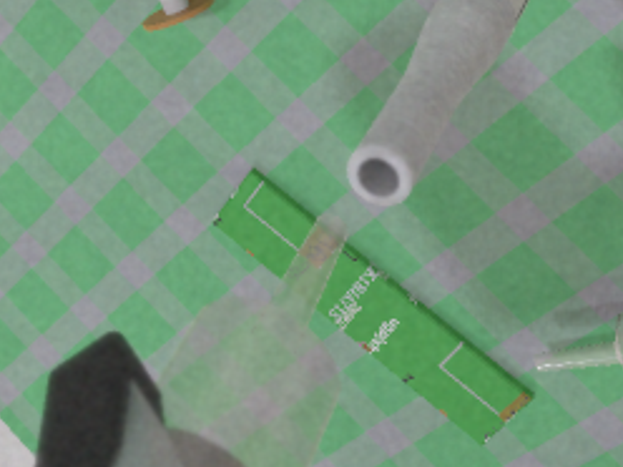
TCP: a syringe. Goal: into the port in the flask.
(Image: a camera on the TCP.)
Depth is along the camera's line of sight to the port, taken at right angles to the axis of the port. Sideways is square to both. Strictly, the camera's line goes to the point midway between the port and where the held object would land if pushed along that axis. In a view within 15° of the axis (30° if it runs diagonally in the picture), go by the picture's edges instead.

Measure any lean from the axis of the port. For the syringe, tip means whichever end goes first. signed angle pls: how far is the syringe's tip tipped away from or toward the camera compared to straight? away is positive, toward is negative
-6°
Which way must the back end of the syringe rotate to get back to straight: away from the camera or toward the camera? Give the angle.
Toward the camera, 6°
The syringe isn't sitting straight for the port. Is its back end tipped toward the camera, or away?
Away
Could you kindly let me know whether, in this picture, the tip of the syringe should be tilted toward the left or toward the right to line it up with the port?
The tip should be tilted toward the right.
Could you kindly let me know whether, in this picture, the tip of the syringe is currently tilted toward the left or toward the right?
The tip is tilted toward the left.
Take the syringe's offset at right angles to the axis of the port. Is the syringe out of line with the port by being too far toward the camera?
No
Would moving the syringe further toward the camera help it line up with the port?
Yes
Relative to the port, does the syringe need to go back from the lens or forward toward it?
Forward toward the lens, 4.6 mm.
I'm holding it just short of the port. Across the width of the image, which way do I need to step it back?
To the right.
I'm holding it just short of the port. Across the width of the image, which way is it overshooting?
To the left.
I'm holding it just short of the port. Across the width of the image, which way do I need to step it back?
To the right.
